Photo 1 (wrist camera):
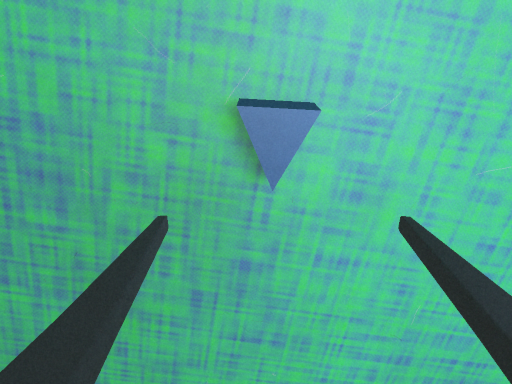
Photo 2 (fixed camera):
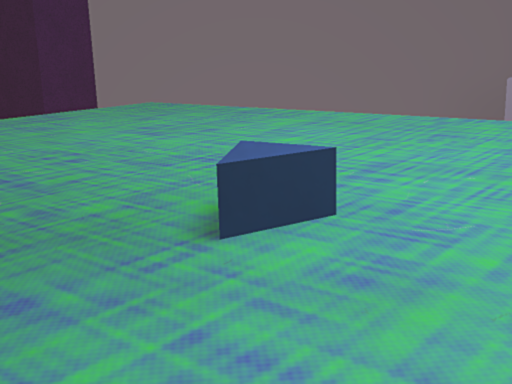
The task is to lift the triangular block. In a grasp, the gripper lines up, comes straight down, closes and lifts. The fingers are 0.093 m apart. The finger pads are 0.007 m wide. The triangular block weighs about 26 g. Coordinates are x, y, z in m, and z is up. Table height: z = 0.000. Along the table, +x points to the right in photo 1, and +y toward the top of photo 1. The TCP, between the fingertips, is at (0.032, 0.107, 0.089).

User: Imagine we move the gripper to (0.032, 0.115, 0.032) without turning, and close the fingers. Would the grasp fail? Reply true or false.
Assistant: true

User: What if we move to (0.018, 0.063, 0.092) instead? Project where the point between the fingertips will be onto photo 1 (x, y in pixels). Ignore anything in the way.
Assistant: (249, 311)

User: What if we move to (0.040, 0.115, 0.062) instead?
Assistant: (296, 179)
